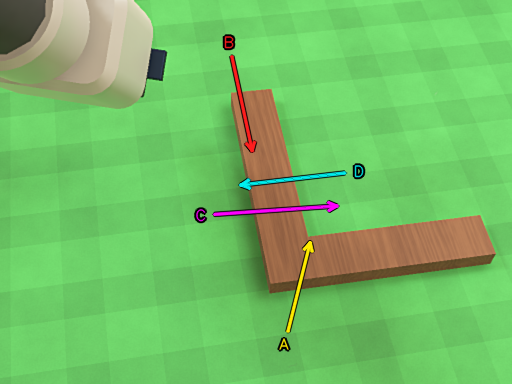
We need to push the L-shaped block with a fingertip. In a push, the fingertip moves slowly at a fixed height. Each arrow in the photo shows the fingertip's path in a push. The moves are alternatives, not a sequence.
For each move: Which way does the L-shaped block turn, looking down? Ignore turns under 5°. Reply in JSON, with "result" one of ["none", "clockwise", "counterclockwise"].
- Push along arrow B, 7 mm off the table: {"result": "counterclockwise"}
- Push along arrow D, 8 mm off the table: {"result": "counterclockwise"}
